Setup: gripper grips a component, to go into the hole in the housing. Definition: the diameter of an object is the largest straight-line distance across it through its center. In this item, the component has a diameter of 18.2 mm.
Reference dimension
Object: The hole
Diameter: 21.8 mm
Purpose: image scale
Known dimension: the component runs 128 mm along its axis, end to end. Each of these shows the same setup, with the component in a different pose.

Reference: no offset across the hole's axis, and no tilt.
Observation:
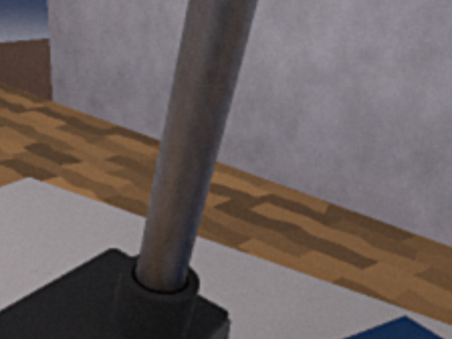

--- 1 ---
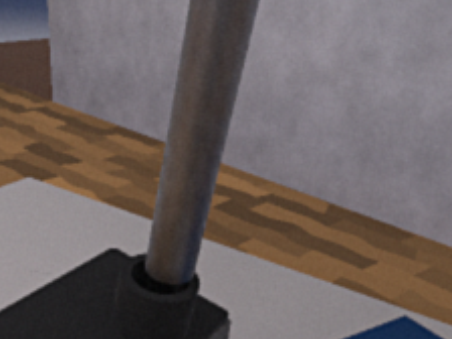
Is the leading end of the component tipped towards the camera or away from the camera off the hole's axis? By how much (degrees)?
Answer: 2° away
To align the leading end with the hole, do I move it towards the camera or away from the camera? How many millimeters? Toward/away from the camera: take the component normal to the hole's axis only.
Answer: 2.3 mm towards
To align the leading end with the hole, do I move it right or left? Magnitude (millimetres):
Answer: 2.7 mm left
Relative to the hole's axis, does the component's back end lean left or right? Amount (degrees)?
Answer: 2° left
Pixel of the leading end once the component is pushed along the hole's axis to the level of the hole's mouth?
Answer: (168, 274)

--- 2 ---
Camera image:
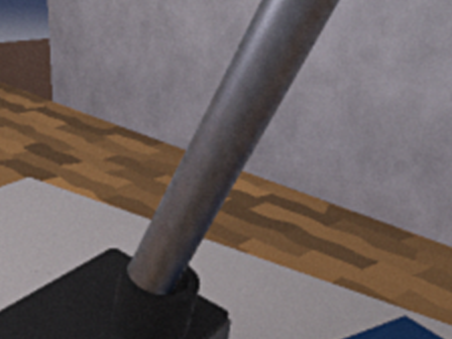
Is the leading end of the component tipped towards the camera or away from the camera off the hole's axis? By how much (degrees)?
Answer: 4° towards
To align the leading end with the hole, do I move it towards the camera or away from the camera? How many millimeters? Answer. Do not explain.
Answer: 5.6 mm away
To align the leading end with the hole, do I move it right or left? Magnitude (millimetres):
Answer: 3.1 mm right
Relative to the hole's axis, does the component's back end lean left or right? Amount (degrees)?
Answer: 14° right
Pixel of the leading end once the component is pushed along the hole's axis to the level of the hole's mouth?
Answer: (150, 283)
